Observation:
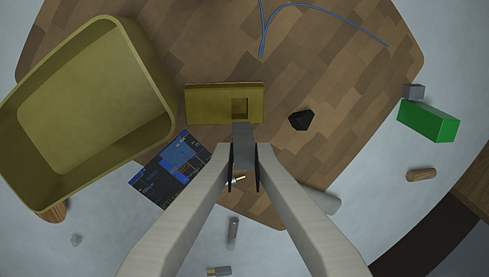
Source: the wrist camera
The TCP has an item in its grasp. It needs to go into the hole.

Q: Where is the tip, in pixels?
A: (241, 133)

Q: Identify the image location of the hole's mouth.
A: (239, 108)

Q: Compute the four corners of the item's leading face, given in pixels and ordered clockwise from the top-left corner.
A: (232, 122), (250, 121), (249, 144), (232, 145)

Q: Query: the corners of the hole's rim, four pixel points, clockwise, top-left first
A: (231, 98), (247, 97), (247, 119), (231, 119)

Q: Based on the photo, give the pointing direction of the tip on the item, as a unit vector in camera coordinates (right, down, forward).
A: [-0.06, -0.42, 0.91]

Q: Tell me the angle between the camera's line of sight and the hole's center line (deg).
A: 19

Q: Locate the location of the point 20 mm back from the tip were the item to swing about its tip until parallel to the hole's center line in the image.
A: (242, 147)

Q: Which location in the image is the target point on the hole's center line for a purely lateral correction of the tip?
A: (242, 126)

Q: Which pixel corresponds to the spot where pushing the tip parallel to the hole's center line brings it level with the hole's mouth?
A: (238, 114)

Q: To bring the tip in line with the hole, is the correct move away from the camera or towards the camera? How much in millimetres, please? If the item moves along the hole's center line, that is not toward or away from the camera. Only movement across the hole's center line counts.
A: 5 mm towards

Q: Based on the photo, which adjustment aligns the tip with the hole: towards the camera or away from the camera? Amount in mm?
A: 5 mm towards

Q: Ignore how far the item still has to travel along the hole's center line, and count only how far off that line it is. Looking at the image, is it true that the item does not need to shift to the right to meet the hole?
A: No

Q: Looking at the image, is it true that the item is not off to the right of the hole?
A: Yes

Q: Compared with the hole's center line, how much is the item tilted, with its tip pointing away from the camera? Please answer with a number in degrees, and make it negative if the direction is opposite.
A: 0
